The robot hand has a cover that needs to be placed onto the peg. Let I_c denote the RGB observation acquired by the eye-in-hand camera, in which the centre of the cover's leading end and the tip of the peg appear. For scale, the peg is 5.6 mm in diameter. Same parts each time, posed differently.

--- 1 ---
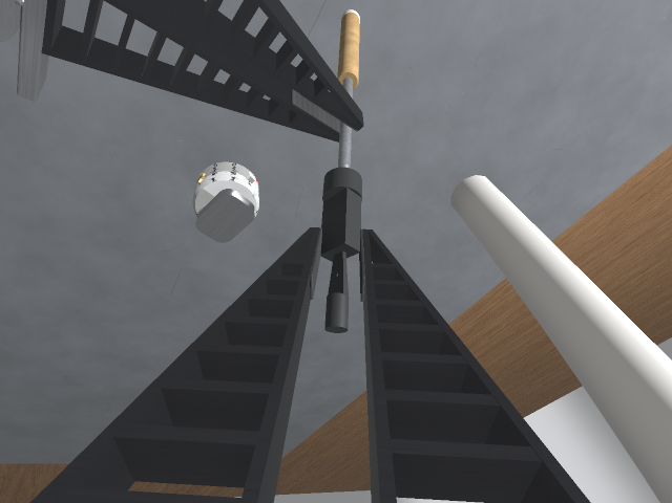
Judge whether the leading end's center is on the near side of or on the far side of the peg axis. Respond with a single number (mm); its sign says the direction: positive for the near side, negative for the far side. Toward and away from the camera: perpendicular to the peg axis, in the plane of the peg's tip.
2

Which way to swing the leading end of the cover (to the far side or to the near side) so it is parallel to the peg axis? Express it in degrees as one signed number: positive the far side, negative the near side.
0

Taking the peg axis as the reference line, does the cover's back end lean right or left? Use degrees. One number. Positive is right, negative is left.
0
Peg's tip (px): [344, 169]
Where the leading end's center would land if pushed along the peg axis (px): [343, 166]
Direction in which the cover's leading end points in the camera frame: [0.04, -0.87, 0.49]

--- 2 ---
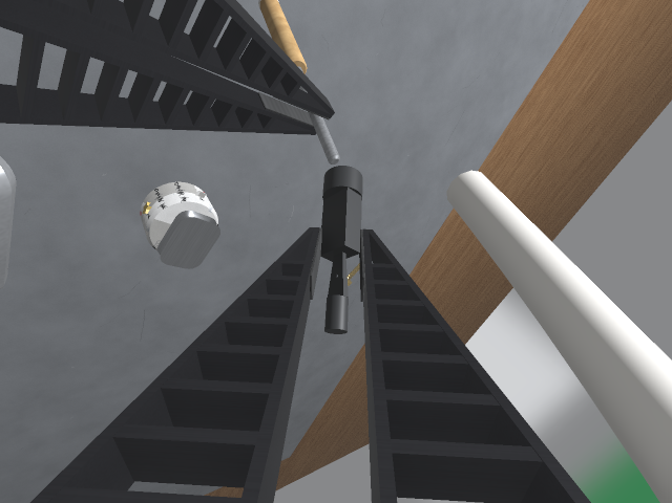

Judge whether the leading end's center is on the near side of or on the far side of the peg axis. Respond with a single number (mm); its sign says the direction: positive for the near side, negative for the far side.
2

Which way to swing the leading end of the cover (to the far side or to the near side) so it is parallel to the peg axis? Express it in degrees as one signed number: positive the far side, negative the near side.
-7

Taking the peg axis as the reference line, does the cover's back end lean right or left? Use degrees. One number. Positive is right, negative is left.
-20
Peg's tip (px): [334, 161]
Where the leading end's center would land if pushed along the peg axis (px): [334, 157]
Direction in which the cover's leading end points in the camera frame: [0.05, -0.89, 0.45]

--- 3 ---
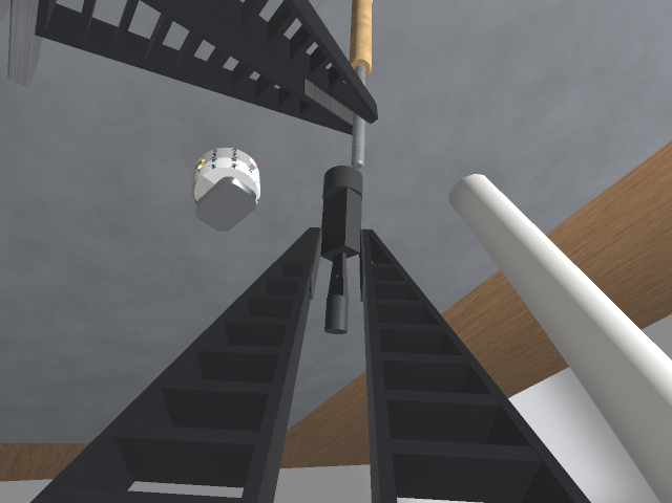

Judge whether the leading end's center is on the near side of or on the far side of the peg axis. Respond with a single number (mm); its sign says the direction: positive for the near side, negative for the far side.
-2

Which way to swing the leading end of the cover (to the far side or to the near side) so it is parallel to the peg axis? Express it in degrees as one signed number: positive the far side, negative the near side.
0

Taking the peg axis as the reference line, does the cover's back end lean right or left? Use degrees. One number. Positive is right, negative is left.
0
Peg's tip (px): [357, 165]
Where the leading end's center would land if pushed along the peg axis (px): [343, 168]
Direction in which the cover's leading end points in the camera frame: [0.05, -0.89, 0.45]

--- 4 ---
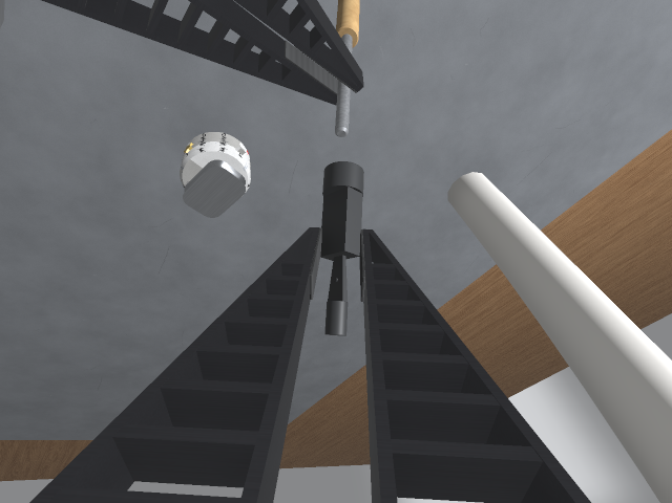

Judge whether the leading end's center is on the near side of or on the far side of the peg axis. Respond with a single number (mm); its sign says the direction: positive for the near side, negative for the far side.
-8

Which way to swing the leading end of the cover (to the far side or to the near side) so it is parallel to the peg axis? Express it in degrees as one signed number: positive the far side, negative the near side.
10

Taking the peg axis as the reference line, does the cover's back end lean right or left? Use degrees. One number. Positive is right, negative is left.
0
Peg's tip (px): [341, 133]
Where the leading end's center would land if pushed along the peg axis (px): [345, 147]
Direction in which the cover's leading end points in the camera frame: [0.05, -0.96, 0.28]

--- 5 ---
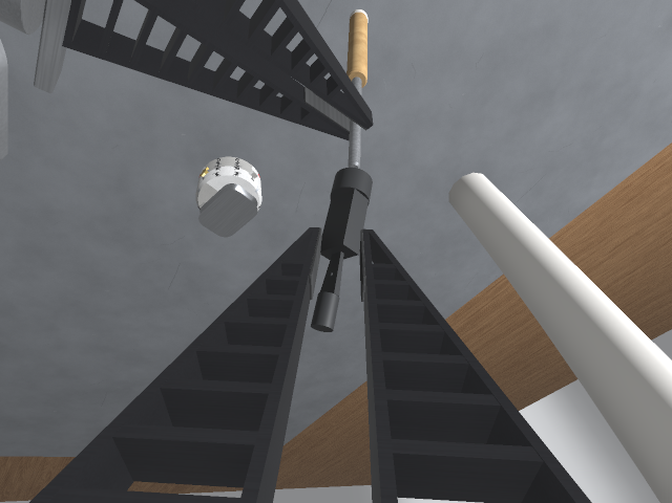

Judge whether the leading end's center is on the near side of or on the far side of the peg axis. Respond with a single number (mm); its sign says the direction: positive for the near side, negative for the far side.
5

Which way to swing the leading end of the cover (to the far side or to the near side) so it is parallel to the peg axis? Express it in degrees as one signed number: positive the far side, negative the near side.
0

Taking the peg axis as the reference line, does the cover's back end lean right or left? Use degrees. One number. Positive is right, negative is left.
-8
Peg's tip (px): [354, 167]
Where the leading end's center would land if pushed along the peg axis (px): [354, 159]
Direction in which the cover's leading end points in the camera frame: [0.19, -0.86, 0.47]

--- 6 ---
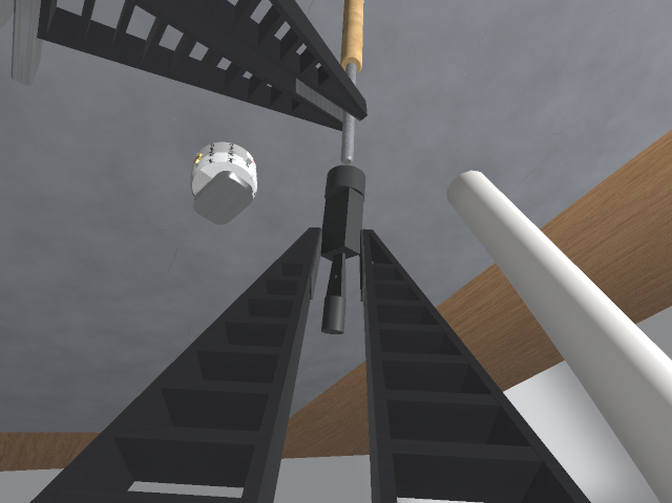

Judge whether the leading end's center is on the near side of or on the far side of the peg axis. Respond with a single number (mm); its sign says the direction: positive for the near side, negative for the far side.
3

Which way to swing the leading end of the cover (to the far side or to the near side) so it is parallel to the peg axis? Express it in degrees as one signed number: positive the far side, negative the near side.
0

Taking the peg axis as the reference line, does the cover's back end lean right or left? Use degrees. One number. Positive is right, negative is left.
-2
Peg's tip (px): [346, 161]
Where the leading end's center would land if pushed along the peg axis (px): [347, 156]
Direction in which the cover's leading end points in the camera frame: [0.09, -0.90, 0.42]

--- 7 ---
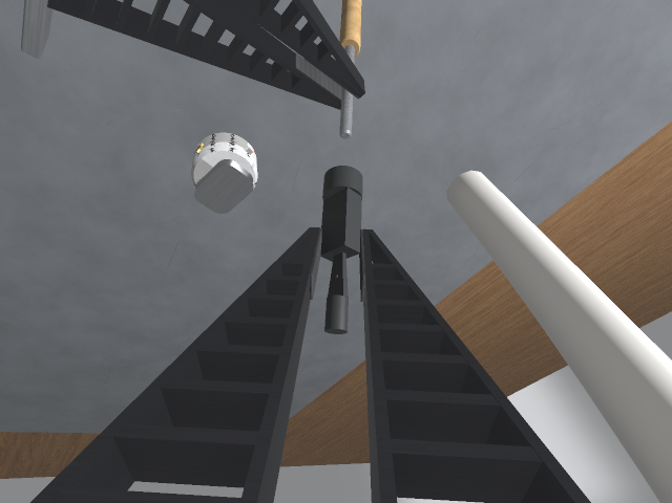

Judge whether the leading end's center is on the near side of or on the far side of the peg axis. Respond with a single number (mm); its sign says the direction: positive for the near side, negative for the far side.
0

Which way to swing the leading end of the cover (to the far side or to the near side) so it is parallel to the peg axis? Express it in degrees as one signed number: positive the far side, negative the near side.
0

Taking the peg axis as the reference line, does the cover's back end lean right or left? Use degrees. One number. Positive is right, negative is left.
0
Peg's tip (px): [345, 135]
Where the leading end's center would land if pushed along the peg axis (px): [345, 135]
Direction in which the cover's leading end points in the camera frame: [0.05, -0.89, 0.45]

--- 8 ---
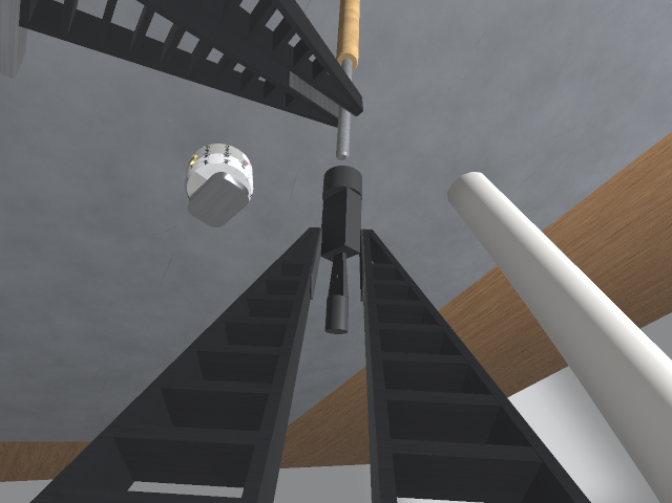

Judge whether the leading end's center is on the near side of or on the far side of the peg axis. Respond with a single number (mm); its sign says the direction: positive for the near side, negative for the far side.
-2

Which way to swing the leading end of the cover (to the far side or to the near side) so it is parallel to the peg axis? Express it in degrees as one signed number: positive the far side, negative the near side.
0

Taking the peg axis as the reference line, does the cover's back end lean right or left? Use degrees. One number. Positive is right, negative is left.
0
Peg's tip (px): [342, 157]
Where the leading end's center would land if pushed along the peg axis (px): [343, 161]
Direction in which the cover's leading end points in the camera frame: [0.04, -0.89, 0.45]
